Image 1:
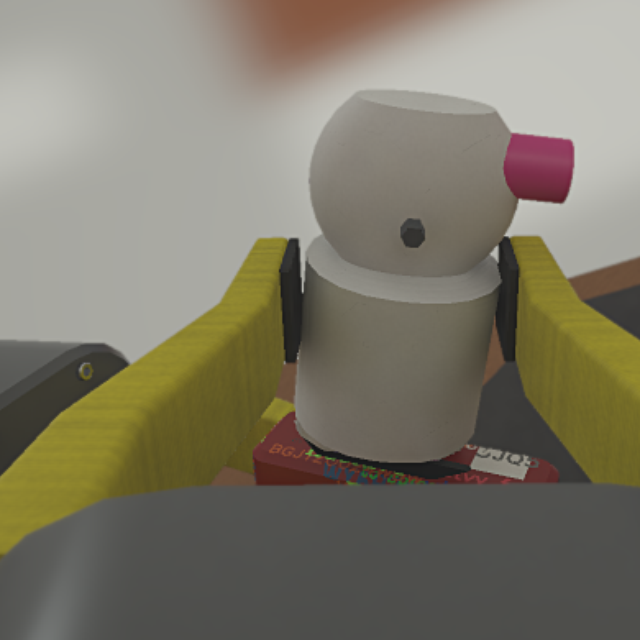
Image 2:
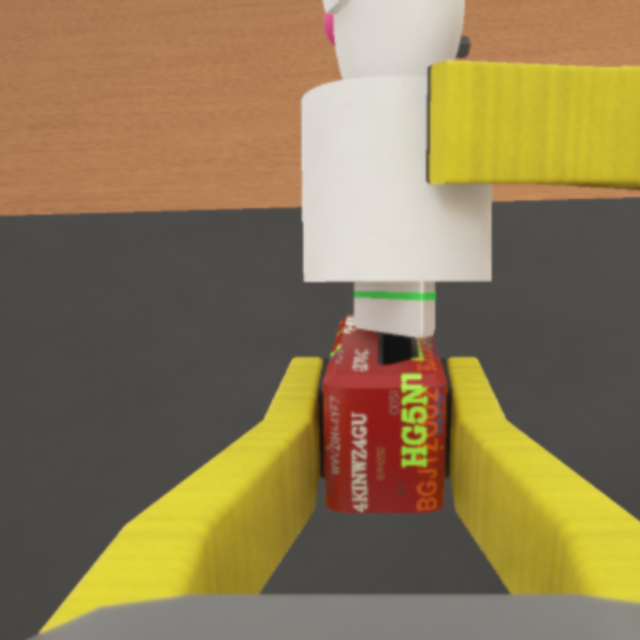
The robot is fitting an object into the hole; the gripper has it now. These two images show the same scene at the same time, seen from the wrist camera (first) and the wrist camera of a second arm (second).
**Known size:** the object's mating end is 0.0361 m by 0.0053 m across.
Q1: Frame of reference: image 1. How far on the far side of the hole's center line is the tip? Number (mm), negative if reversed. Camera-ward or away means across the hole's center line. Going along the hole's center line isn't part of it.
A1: 0.0
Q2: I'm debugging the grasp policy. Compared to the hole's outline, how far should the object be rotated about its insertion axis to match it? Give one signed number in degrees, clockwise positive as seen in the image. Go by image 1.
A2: 21°
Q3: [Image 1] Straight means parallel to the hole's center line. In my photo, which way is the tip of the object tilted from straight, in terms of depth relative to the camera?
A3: Away from the camera
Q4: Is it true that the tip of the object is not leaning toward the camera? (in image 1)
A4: Yes
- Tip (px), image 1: (380, 448)
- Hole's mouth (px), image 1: (379, 457)
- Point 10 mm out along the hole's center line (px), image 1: (378, 416)
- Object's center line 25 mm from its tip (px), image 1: (393, 345)
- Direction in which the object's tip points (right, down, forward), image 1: [-0.12, 0.90, 0.41]
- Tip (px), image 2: (397, 331)
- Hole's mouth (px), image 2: (397, 343)
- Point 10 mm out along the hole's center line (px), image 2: (397, 291)
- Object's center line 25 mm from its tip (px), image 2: (396, 200)
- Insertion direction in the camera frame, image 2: [0.00, 0.97, 0.24]
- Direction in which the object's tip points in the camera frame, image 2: [0.00, 0.99, 0.11]
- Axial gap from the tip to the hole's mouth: 2.1 mm
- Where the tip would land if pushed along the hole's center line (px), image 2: (397, 342)
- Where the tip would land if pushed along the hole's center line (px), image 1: (380, 457)
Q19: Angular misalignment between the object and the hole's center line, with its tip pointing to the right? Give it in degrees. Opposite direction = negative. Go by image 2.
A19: 0
